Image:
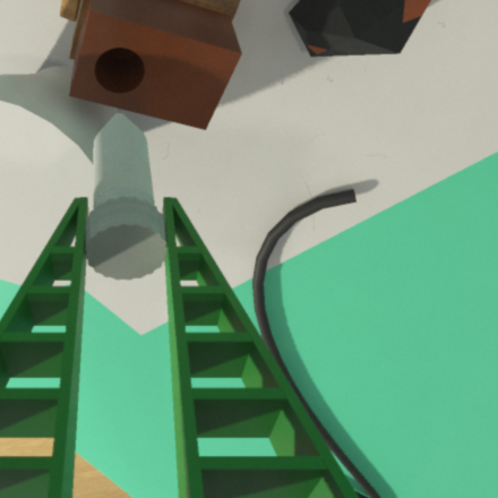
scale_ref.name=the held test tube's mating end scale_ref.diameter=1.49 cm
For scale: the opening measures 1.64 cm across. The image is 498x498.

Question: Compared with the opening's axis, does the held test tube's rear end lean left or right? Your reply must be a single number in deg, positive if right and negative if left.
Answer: 2

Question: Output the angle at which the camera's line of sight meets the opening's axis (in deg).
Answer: 29

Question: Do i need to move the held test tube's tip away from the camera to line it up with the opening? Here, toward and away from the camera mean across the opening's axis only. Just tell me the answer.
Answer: No

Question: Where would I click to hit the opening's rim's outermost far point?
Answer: x=119, y=93

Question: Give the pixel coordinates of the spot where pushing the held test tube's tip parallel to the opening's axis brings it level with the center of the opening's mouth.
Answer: x=119, y=73

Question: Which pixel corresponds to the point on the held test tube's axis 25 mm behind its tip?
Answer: x=122, y=172

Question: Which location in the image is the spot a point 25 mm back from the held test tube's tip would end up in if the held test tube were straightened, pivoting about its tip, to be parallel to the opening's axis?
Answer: x=118, y=172

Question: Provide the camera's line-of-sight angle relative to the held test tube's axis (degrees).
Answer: 33

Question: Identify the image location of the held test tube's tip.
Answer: x=119, y=118

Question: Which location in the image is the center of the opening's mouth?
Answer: x=119, y=71

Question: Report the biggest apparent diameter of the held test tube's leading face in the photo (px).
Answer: 13

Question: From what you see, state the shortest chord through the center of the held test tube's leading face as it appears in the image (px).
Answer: 11

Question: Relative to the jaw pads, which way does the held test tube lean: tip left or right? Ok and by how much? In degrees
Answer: 2° left
